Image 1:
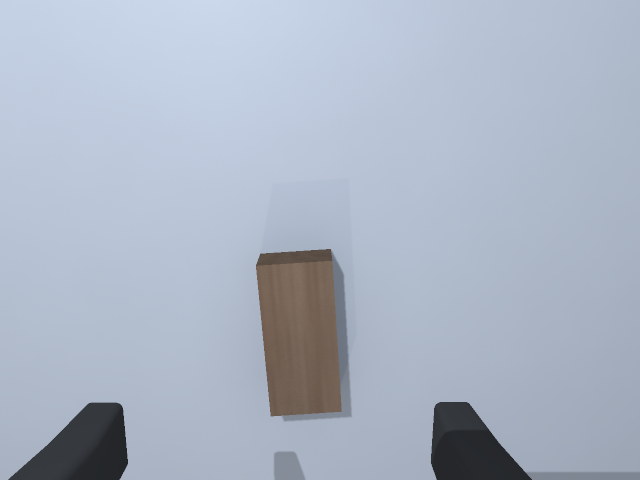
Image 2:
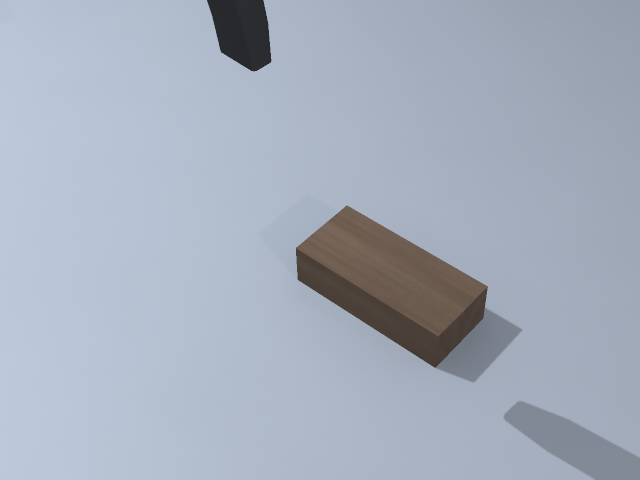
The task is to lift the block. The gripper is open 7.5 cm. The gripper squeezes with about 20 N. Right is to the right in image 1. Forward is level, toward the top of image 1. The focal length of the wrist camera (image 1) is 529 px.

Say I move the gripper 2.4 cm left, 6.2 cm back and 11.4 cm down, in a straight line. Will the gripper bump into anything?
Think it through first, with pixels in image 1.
Path of the gripper's tip: (279, 435) to (245, 407)
Height above the table: 14.1 cm to 2.7 cm
Nothing is in the way.
Answer: No

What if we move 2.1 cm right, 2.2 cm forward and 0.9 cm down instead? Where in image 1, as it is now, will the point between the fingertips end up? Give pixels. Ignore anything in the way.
(362, 335)
